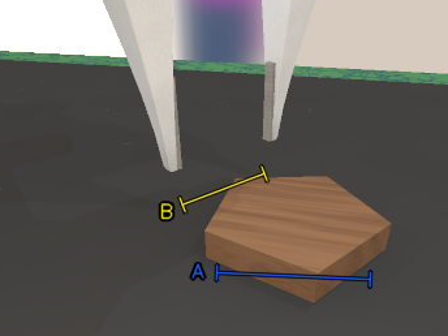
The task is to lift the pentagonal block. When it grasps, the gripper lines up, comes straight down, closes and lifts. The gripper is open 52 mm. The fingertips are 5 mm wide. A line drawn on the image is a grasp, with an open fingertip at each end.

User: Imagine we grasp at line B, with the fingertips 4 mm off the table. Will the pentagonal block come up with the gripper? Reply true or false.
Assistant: false
